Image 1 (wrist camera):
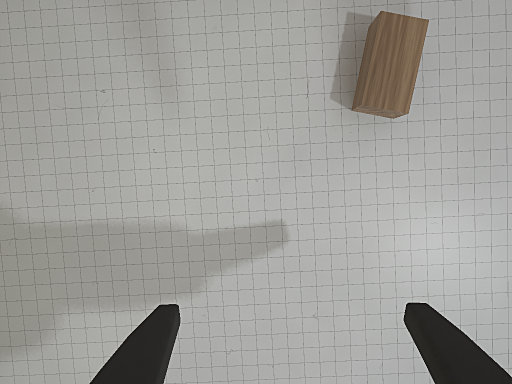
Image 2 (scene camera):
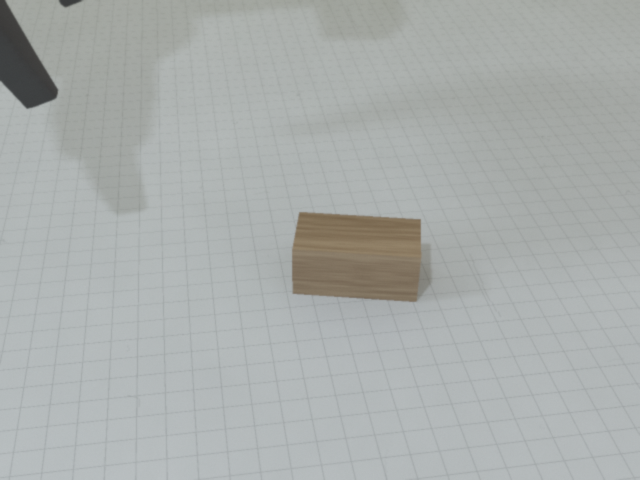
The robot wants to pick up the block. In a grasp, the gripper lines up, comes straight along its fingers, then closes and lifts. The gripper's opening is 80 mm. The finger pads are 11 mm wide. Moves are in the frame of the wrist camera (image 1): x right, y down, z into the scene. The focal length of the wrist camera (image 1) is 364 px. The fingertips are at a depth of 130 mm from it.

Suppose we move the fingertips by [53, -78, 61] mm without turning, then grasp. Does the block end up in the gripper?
No.

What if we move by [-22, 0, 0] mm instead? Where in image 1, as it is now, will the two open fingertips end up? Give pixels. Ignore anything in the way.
[117, 313] and [341, 312]

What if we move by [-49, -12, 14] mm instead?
[64, 271] and [265, 269]
